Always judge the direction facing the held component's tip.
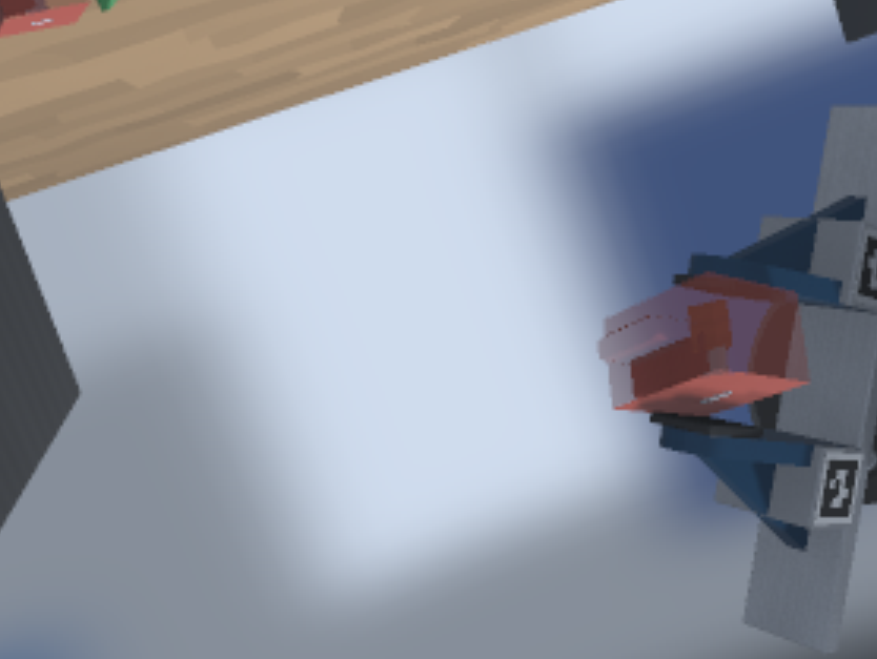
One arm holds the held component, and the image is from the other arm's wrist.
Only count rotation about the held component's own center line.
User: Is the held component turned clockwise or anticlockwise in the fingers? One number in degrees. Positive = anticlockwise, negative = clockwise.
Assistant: +23
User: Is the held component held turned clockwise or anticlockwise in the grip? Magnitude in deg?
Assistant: anticlockwise, 23°
